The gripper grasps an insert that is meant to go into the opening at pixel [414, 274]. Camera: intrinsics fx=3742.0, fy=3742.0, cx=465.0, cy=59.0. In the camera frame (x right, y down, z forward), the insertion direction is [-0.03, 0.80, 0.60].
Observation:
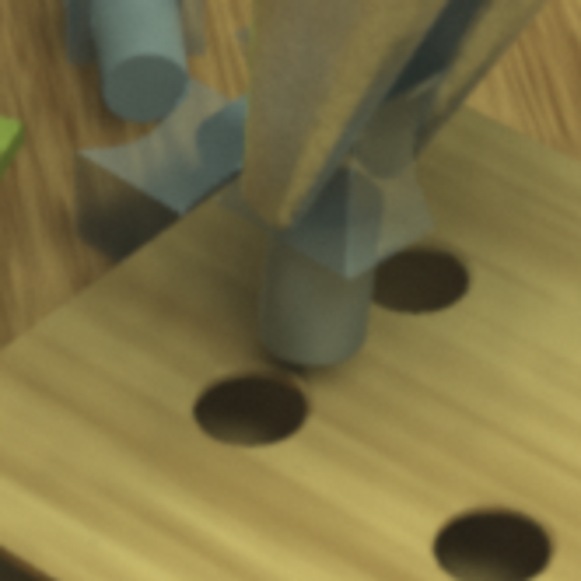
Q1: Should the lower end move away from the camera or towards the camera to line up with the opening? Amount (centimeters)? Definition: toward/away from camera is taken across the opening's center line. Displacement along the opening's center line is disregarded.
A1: Away, 1.8 cm
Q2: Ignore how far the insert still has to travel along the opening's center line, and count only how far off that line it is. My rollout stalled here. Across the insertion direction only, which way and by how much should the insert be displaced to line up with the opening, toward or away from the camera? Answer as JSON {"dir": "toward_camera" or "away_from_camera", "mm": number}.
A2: {"dir": "away_from_camera", "mm": 18}
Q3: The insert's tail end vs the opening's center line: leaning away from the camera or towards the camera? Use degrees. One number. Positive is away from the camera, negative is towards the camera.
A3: 5
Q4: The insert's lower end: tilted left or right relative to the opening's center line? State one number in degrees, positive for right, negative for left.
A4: -5
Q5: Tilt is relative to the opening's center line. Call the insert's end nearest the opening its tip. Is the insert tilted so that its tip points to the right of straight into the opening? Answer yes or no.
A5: no
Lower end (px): (311, 334)
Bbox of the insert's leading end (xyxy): [260, 303, 363, 365]
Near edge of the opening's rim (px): (413, 310)
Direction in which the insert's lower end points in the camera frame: [-0.12, 0.84, 0.53]
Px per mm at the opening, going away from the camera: 4.6
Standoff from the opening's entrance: 0.4 cm
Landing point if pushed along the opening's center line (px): (311, 356)
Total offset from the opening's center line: 2.2 cm
